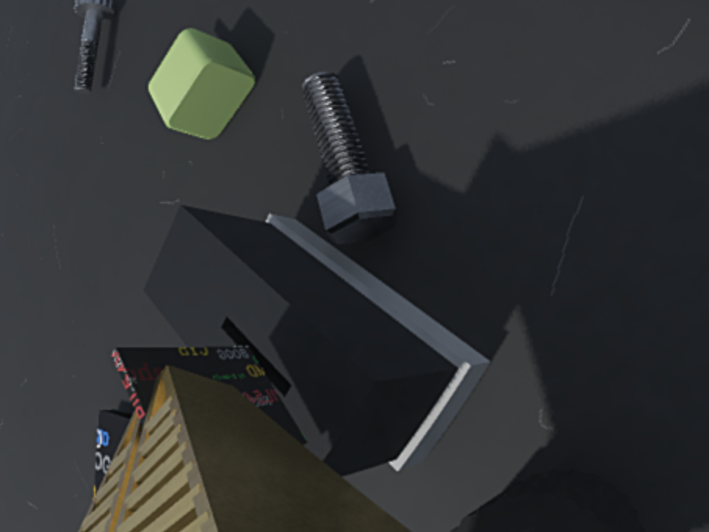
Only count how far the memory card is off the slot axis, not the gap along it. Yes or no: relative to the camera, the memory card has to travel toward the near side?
No
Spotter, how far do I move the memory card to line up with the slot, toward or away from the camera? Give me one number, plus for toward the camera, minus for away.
-9.9 mm
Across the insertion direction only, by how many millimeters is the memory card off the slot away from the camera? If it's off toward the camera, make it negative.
-9.9 mm
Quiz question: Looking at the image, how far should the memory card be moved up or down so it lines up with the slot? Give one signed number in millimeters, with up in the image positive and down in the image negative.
+8.6 mm
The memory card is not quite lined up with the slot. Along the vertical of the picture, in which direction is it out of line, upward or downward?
Downward
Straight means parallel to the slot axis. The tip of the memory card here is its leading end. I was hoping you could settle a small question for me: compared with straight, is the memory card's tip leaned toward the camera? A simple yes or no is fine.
No
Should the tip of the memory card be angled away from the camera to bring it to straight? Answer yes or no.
no
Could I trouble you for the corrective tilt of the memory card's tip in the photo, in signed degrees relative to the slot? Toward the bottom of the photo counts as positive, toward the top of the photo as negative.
+2°
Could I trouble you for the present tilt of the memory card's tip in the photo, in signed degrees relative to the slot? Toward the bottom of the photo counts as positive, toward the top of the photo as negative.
-2°
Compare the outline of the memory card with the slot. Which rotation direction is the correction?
Counterclockwise
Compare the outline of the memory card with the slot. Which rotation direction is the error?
Clockwise
